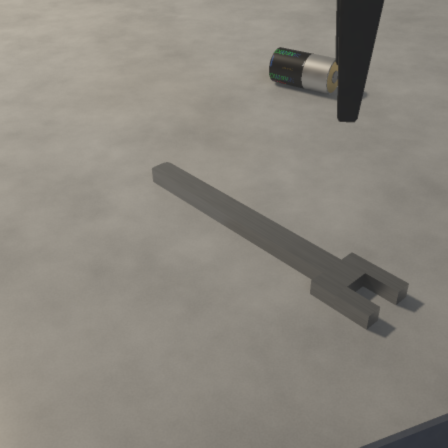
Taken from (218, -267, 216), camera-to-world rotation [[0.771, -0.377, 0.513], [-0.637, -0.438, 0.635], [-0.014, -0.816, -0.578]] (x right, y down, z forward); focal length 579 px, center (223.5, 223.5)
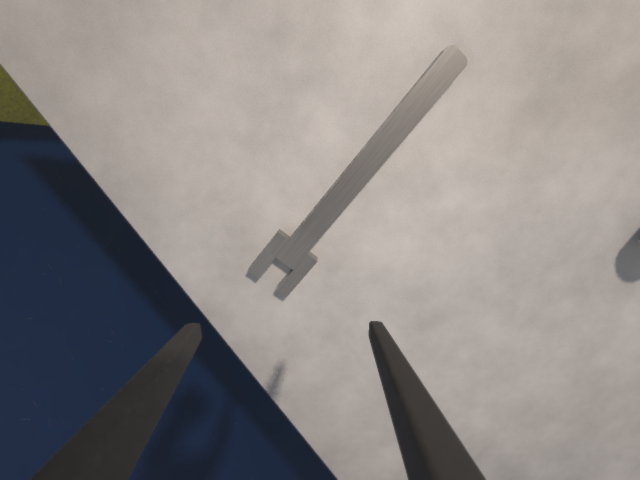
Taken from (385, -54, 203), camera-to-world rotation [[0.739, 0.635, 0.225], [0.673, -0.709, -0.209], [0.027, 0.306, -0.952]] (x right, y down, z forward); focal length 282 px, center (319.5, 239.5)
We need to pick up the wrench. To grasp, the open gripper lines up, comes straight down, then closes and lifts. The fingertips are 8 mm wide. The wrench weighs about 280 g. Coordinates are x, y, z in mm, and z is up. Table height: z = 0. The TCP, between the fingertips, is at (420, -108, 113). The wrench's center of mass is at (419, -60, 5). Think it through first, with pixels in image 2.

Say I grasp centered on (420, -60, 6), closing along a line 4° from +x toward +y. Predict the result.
Open fingertips: (309, 162) and (377, 218)
Their height above the table: 6 mm
Way in: clear.
The fingers overlap it by 4 mm from their tips.
Width at the pads: 15 mm
Once gripped, the pads press on it head-on.
Weight: about 280 g
Center of mass: (343, 190), 0 mm horizontally from the middle of where it's gripped
The pads can hold that.
Answer: It's held firmly, and lifts cleanly.
